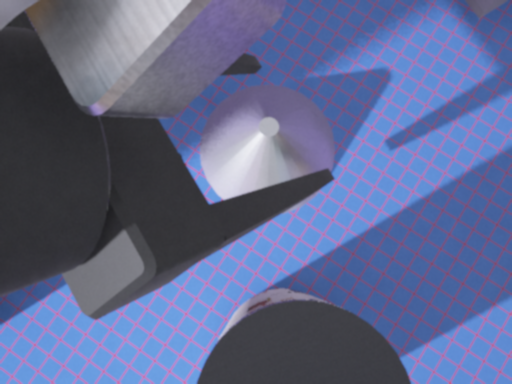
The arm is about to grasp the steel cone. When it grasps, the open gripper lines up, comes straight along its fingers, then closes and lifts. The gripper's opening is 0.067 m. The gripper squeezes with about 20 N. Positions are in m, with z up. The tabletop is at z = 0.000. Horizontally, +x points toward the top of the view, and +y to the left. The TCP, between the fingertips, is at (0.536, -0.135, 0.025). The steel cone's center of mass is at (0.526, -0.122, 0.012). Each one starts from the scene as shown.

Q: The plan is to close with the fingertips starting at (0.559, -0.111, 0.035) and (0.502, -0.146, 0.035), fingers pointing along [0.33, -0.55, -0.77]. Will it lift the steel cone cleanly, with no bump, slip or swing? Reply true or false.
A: false

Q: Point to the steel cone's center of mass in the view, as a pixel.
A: (267, 142)

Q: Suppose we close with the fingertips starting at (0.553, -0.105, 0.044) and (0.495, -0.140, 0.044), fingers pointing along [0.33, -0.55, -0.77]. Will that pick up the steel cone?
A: No.
